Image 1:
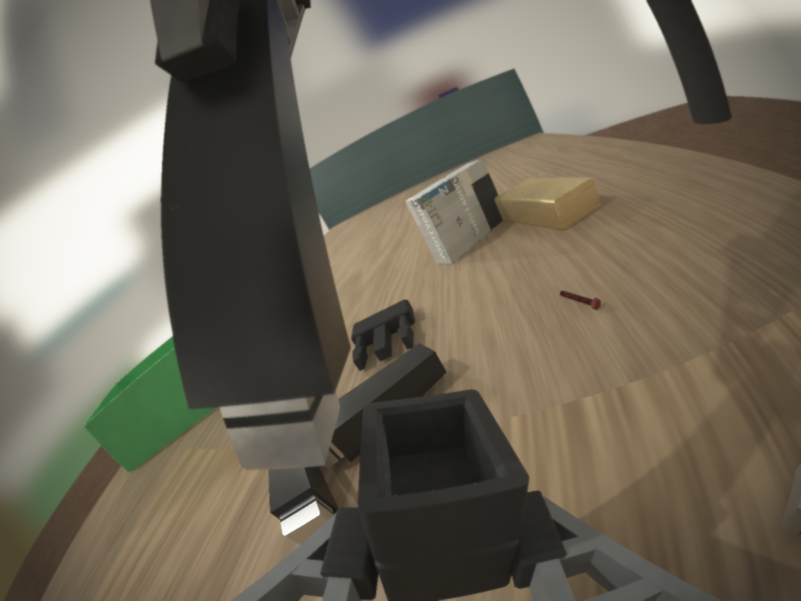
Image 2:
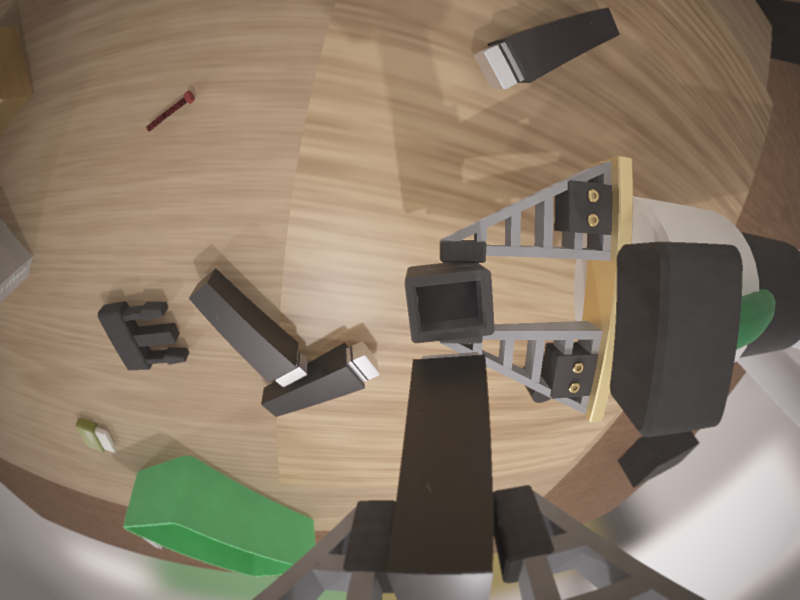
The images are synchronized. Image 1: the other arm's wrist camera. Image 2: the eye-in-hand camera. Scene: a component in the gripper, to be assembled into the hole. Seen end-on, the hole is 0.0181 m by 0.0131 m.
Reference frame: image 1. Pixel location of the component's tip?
[297, 438]
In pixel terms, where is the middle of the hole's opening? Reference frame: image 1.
[431, 438]
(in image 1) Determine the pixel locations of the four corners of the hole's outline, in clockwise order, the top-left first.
[381, 411], [463, 399], [499, 472], [384, 491]
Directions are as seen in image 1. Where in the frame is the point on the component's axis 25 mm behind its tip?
[254, 259]
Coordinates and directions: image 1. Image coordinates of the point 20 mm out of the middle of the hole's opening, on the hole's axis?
[418, 292]
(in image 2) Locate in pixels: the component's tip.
[451, 369]
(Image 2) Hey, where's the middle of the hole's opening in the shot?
[450, 307]
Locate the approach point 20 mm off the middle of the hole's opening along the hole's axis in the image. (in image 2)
[459, 329]
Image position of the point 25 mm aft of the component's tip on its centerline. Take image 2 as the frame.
[450, 421]
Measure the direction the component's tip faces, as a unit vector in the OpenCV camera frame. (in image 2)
[0.14, -0.29, 0.95]
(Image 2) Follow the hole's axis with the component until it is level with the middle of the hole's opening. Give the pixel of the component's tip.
[451, 368]
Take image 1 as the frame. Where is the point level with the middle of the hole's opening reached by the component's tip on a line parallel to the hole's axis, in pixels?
[299, 445]
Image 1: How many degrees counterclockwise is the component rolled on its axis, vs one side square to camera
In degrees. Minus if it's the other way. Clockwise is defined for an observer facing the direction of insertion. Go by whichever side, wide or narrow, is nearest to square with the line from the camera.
-22
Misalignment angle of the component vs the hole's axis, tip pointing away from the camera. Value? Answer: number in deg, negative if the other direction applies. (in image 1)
-6
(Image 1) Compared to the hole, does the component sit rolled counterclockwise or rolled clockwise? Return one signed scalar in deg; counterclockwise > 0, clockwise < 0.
0
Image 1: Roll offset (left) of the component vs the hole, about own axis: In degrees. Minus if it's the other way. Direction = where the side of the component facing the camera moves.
0
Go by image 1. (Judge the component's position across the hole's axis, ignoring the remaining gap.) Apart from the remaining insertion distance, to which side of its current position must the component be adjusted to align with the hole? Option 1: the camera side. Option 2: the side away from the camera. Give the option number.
1
